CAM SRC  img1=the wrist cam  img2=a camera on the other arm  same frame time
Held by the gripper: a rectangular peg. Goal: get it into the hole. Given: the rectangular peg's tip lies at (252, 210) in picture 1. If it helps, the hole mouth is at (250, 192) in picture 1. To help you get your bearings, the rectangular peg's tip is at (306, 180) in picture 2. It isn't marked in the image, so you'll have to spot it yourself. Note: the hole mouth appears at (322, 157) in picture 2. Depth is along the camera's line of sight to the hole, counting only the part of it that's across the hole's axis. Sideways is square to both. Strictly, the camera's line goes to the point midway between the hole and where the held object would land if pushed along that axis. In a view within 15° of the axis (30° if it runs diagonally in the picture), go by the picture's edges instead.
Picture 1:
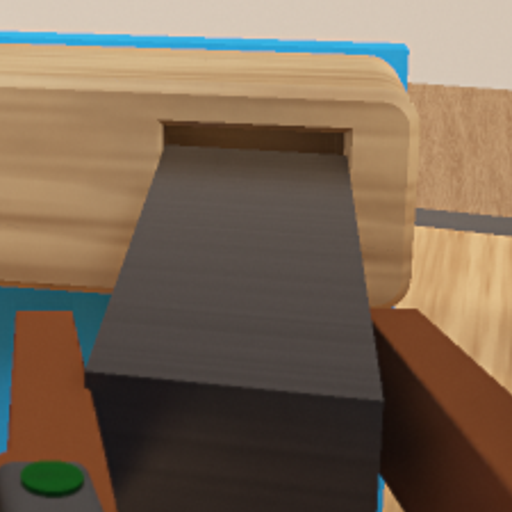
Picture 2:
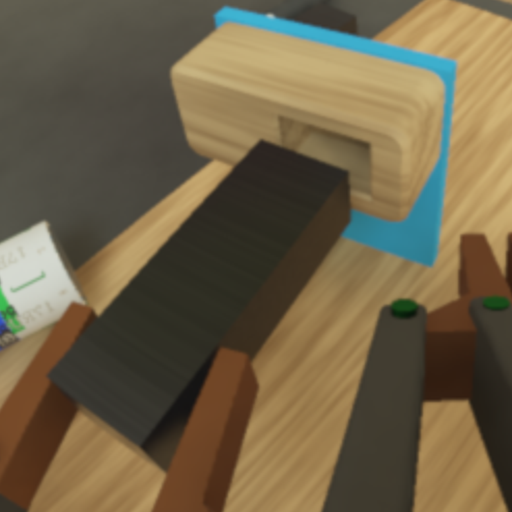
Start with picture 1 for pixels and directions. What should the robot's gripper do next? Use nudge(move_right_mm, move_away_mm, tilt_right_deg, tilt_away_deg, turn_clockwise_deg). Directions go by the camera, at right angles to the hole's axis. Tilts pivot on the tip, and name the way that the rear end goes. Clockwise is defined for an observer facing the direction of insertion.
nudge(-0.1, 0.1, 2, 0, 0)
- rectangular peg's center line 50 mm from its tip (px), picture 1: (238, 356)
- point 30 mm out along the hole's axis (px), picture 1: (253, 263)
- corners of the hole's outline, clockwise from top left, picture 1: (162, 126), (345, 134), (339, 259), (160, 248)
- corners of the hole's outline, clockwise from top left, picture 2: (275, 116), (367, 144), (369, 198), (283, 169)
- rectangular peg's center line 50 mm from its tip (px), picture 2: (183, 332)
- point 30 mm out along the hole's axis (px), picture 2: (261, 240)
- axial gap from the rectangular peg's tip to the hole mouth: 8.8 mm
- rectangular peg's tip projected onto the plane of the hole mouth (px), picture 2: (322, 157)
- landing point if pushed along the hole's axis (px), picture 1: (251, 192)
